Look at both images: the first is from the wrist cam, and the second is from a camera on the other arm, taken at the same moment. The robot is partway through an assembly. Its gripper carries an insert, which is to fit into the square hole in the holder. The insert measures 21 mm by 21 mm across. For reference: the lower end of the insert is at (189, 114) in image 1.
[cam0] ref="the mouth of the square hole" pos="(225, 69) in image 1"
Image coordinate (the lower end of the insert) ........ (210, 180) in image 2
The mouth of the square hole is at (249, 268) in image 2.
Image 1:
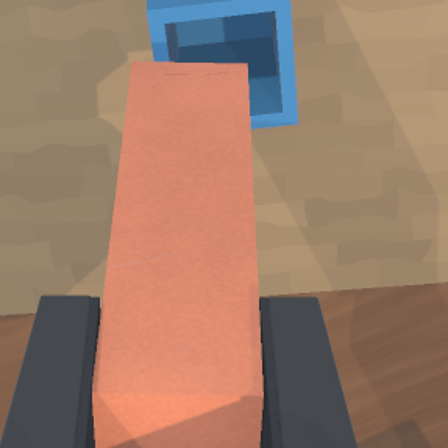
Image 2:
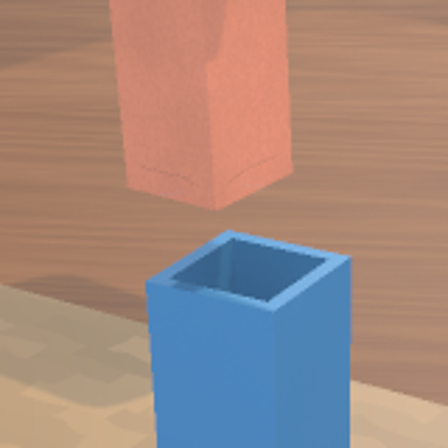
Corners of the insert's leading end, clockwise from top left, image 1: (131, 61), (247, 63), (242, 164), (134, 162)
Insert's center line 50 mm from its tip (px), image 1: (183, 275)
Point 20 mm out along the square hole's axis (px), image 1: (228, 118)
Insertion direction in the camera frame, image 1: [-0.01, -0.65, 0.76]
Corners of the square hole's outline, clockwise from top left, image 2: (168, 278), (232, 238), (328, 259), (267, 302)
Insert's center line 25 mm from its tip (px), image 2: (200, 37)
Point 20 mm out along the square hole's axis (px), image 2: (245, 161)
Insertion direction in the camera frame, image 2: [0.03, 0.80, 0.60]
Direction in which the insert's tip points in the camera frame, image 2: [0.06, 0.80, 0.59]
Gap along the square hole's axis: 16 mm
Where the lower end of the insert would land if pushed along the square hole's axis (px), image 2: (213, 262)
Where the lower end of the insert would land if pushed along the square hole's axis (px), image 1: (188, 77)

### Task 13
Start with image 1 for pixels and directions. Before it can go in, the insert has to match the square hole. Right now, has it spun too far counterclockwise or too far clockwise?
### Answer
clockwise

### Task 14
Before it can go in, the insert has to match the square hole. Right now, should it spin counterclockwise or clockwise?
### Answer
counterclockwise

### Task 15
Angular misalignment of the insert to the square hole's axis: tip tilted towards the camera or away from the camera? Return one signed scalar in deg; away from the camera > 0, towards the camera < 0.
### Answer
-1

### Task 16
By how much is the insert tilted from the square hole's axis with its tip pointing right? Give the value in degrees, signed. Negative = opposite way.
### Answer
1

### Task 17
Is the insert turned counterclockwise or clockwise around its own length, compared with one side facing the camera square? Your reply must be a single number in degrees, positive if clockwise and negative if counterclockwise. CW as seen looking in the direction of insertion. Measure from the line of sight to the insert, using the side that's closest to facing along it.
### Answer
-1

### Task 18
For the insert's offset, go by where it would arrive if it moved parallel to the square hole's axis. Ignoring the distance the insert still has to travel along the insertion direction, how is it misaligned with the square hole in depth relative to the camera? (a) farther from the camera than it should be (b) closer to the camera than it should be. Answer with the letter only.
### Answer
a

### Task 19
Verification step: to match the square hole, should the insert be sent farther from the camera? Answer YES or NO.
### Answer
NO

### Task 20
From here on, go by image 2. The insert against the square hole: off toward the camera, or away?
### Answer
away

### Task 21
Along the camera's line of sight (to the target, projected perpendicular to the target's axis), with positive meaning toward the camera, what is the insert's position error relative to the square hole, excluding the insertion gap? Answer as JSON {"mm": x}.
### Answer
{"mm": -3}
